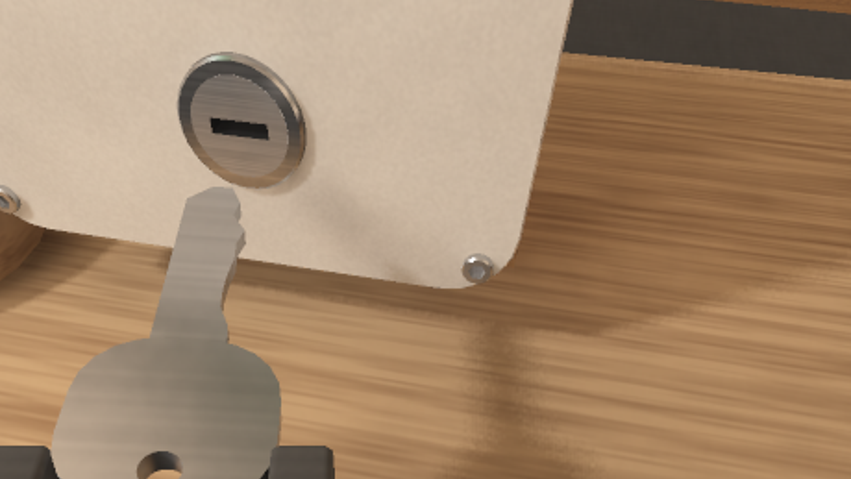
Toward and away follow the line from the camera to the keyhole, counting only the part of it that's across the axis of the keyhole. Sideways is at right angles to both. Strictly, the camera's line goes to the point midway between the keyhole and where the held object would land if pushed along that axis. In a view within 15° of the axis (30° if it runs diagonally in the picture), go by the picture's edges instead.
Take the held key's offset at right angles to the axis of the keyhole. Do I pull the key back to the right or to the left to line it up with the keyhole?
left
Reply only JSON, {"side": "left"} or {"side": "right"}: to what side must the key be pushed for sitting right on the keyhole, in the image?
{"side": "left"}
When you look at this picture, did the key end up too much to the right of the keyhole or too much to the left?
right
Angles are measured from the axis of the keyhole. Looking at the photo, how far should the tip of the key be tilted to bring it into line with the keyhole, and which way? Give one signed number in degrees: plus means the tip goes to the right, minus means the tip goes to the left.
12°
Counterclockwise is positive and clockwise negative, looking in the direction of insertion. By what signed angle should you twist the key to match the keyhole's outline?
+5°
